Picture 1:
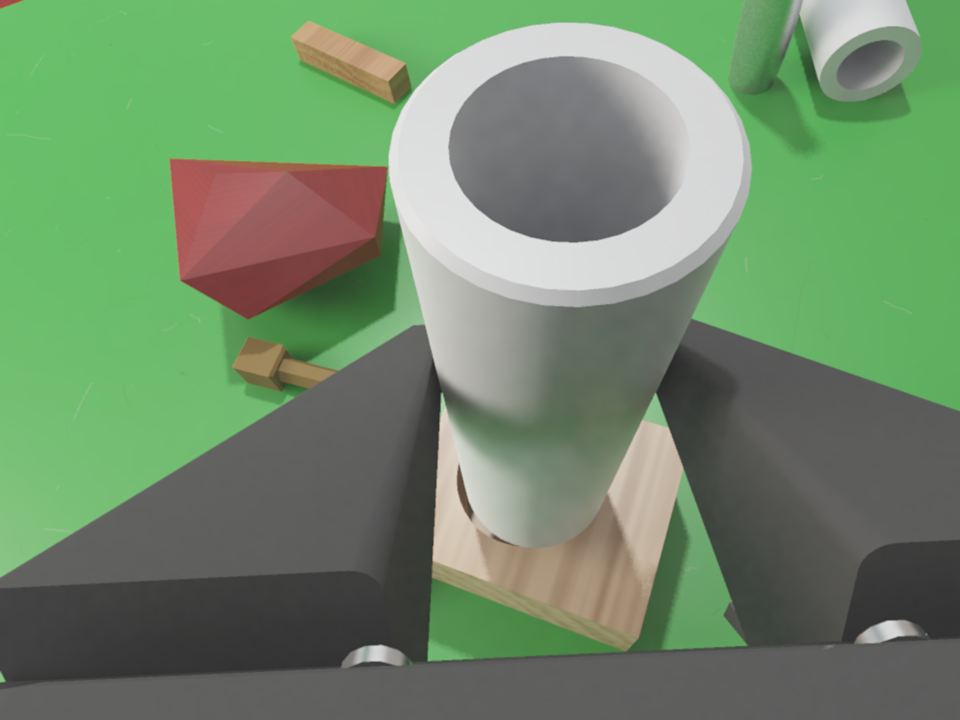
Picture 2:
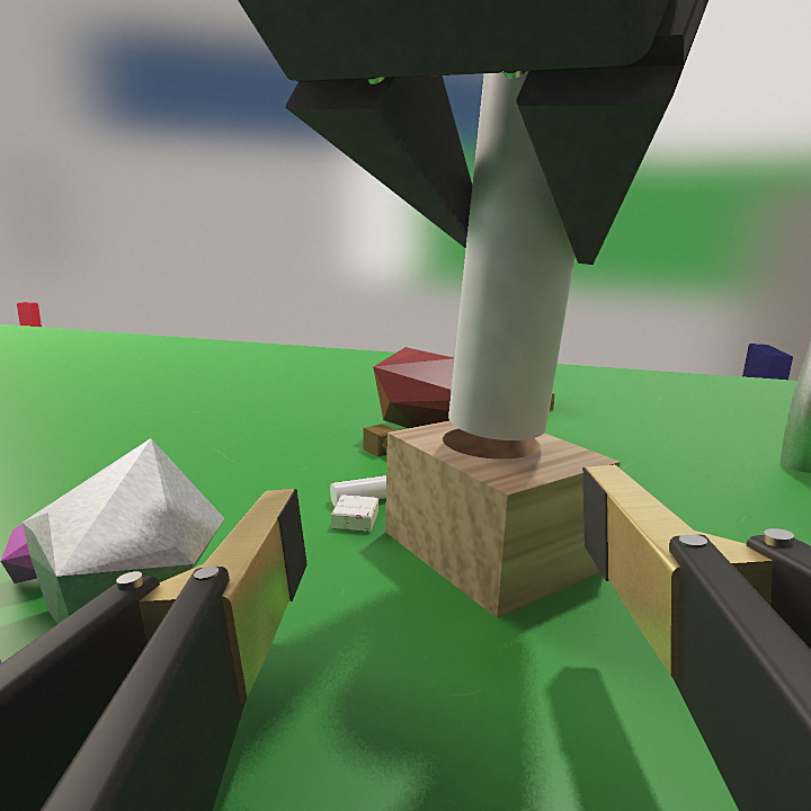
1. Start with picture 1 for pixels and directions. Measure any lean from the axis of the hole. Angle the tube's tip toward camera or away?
toward
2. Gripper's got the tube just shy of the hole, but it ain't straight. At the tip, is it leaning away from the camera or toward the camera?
Away
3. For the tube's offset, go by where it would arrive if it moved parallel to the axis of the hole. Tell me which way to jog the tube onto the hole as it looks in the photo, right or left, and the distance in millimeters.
Left, 2.7 millimeters
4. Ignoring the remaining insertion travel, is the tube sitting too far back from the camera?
No.
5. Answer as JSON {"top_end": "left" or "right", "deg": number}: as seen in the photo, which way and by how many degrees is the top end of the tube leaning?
{"top_end": "right", "deg": 4}
